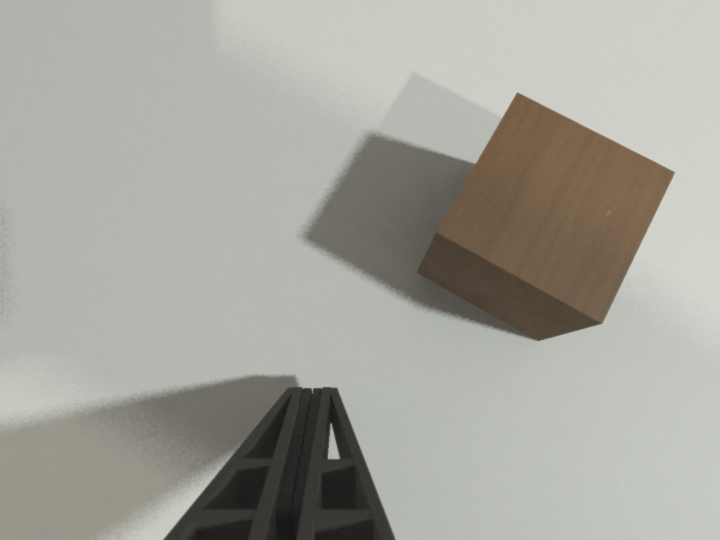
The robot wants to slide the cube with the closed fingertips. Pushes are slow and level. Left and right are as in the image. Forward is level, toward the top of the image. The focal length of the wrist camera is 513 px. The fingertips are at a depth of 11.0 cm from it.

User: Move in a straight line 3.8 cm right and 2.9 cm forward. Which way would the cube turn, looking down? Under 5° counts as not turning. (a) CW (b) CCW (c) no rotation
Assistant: c

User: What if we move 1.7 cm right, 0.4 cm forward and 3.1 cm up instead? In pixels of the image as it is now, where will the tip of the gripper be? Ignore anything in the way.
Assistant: [405, 379]

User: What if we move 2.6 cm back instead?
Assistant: [310, 533]

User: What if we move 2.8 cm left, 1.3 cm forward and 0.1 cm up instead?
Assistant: [185, 339]

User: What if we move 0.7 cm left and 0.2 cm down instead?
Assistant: [281, 400]
